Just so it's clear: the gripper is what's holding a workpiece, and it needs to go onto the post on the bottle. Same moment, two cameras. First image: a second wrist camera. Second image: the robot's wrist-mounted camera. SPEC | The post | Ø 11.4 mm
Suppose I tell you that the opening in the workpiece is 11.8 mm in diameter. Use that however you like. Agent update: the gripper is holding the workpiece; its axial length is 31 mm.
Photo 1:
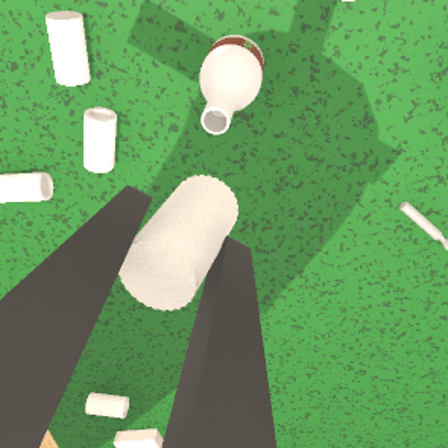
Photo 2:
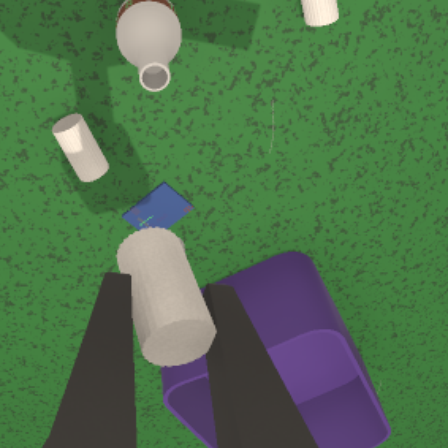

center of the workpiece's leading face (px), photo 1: (206, 205)
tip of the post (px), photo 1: (215, 121)
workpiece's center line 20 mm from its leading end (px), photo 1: (176, 247)
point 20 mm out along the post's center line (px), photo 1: (207, 144)
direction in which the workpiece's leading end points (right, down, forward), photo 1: [0.26, -0.48, 0.84]
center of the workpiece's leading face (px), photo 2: (148, 251)
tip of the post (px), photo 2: (154, 77)
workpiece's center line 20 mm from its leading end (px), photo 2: (167, 308)
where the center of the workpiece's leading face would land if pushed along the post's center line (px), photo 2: (140, 115)
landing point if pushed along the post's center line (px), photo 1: (240, 90)
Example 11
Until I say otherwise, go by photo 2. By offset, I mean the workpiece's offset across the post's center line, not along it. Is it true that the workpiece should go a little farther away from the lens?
No
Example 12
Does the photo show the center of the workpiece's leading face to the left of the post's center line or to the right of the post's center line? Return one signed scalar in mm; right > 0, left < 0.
-6.8
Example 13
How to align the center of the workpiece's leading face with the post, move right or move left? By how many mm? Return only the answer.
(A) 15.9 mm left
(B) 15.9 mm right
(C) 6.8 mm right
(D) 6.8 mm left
C
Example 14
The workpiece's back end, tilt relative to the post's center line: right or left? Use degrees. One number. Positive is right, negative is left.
9.9
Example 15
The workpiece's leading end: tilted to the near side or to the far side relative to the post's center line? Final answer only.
near side
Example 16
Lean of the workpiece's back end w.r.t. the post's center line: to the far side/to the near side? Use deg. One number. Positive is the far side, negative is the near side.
3.3
